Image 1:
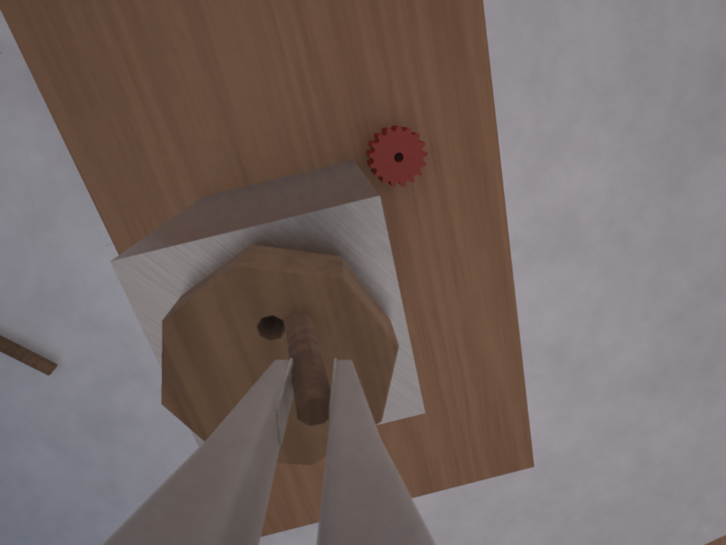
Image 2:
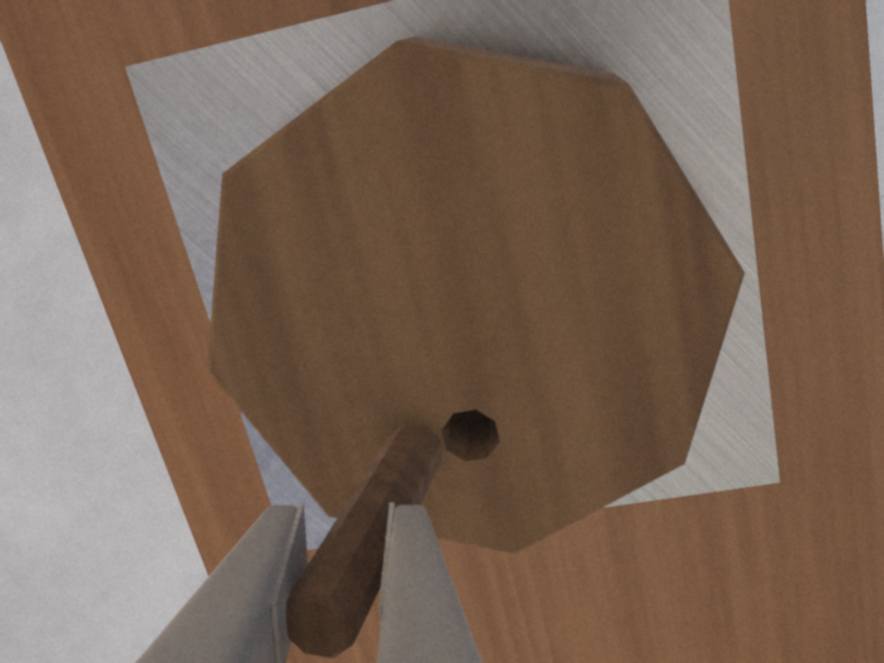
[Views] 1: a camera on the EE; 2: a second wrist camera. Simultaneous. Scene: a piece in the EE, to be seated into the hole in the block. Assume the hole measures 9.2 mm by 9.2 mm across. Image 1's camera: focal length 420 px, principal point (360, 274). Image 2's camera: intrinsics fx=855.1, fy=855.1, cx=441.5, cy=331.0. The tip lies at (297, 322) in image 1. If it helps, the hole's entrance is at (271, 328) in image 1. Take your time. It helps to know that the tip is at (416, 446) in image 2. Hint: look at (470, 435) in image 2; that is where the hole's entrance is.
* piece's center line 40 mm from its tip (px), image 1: (312, 394)
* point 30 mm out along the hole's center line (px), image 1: (259, 379)
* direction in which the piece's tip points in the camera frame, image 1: [-0.23, -0.35, 0.91]
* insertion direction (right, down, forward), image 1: [-0.09, -0.35, 0.93]
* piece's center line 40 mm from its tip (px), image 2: (334, 594)
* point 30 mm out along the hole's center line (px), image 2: (457, 539)
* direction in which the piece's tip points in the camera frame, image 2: [0.23, -0.34, 0.91]
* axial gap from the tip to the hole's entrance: 0.7 mm
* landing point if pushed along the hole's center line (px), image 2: (416, 444)
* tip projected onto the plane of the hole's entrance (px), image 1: (297, 321)
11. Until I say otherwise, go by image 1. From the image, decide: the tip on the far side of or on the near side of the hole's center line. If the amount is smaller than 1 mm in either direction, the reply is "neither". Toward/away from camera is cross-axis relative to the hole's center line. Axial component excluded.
near side
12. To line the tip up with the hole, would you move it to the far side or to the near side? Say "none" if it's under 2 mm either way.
far side
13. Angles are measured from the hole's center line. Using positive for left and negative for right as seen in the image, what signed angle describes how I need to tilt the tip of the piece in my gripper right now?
-8°
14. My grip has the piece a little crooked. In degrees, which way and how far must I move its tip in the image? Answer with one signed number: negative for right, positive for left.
-8°
